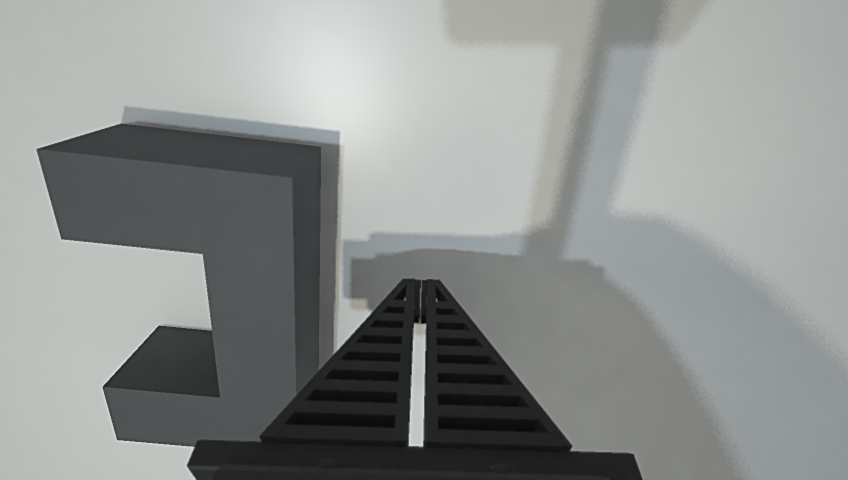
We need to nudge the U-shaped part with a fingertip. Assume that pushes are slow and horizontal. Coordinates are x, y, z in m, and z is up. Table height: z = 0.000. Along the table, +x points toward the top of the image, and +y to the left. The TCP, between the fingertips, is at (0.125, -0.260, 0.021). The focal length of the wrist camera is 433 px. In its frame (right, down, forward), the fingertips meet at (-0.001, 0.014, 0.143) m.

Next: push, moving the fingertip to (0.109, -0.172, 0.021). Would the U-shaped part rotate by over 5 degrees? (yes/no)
no
